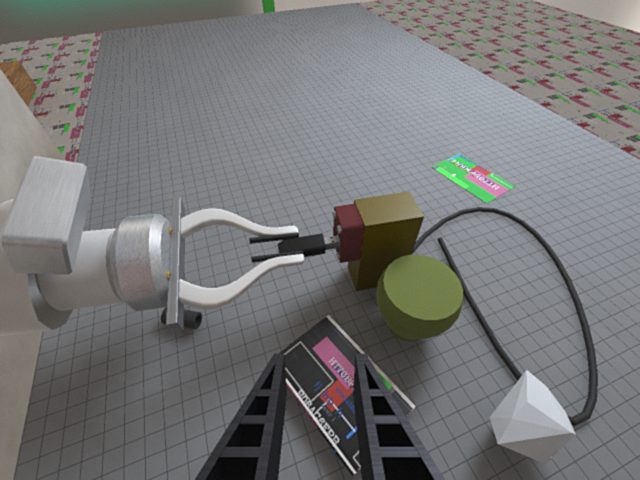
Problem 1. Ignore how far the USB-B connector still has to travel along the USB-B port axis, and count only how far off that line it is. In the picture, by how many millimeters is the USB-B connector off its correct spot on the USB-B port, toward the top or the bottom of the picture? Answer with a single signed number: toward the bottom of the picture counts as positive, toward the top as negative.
+3 mm
